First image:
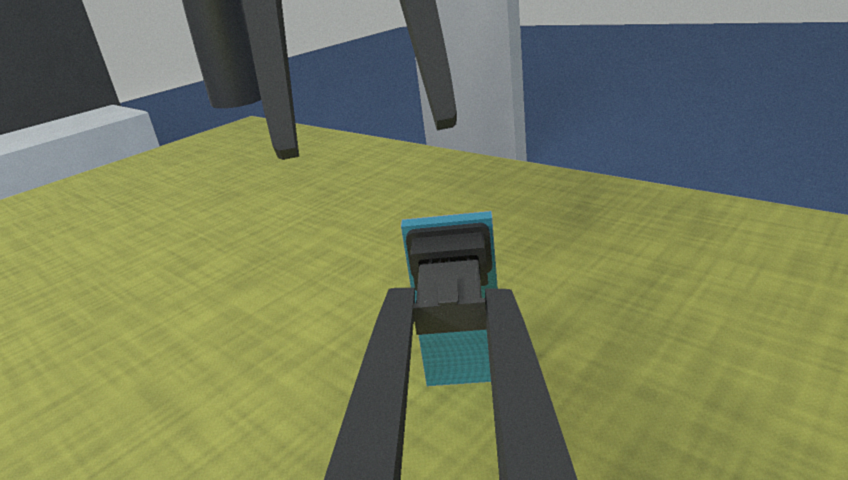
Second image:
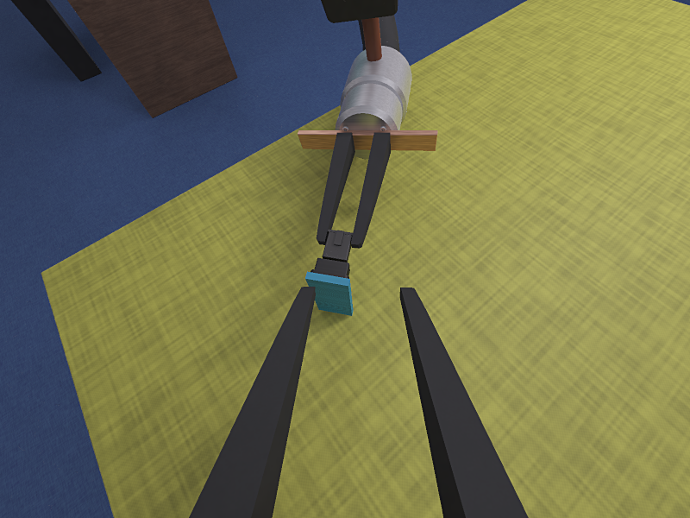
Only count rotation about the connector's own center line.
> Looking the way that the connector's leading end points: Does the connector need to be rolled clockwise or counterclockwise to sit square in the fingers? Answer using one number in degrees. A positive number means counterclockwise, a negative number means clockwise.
-6
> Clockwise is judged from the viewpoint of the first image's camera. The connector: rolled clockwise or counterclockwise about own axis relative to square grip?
Counterclockwise
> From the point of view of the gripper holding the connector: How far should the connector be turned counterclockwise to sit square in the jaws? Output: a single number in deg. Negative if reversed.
-6
